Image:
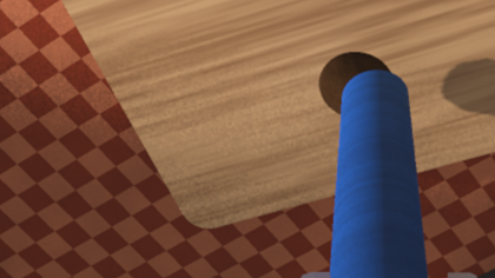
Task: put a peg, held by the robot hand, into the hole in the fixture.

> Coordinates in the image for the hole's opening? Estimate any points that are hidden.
[356, 85]
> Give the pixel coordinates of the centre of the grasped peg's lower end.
[375, 91]
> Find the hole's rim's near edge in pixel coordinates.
[366, 53]
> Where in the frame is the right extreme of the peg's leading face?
[398, 95]
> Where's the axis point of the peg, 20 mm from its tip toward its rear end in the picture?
[376, 157]
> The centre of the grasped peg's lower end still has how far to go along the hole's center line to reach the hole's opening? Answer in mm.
8.9 mm
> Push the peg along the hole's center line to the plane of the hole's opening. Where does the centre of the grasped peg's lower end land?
[380, 71]
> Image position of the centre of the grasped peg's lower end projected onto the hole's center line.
[350, 106]
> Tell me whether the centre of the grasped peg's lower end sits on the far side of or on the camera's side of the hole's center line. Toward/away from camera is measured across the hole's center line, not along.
Camera's side
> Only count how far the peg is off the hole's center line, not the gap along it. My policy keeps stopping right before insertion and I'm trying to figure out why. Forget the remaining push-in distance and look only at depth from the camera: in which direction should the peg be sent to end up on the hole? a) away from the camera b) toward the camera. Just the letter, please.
a
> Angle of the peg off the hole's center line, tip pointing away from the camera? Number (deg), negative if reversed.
-4
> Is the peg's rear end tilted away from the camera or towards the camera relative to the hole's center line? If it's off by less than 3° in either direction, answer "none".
Away
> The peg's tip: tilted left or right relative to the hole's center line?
Left
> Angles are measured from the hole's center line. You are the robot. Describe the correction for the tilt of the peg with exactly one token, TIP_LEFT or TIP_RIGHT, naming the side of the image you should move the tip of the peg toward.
TIP_RIGHT
